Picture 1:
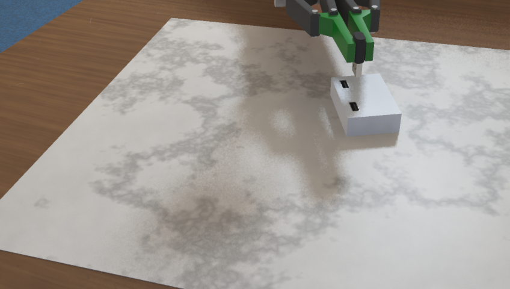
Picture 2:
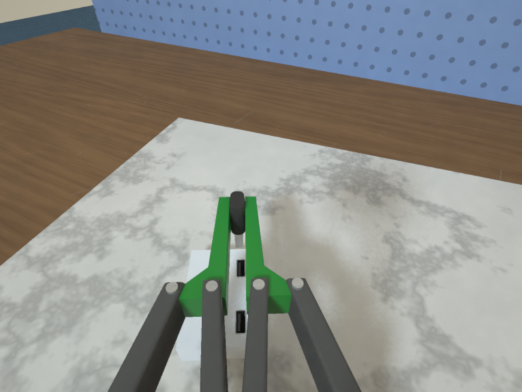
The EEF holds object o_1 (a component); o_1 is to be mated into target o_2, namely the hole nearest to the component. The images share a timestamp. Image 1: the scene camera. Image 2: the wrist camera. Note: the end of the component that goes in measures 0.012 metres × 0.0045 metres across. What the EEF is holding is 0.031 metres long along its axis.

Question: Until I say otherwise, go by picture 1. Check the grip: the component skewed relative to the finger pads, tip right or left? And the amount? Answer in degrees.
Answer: 0.0°
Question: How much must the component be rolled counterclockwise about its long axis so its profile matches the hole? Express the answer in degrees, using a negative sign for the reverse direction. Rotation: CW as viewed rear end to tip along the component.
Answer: 0.0
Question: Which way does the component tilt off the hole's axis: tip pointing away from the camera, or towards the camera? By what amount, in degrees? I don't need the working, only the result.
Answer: 0.0°
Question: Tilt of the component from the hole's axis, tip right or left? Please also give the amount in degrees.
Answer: 0.0°
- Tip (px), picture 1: [356, 73]
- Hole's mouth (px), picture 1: [354, 106]
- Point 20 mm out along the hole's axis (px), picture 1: [355, 84]
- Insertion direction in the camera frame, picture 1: [0.03, 0.81, 0.59]
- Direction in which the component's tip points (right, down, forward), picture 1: [0.03, 0.81, 0.59]
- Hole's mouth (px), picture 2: [240, 268]
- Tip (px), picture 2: [239, 239]
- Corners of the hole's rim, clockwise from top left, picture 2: [237, 260], [244, 259], [244, 276], [236, 276]
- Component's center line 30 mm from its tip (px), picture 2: [237, 201]
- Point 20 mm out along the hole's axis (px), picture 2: [239, 249]
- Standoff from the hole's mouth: 29.4 mm
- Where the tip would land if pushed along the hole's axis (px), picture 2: [240, 268]
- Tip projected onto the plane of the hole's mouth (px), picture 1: [354, 106]
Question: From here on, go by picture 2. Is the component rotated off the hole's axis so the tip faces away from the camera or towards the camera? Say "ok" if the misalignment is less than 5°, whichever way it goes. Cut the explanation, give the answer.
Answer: ok
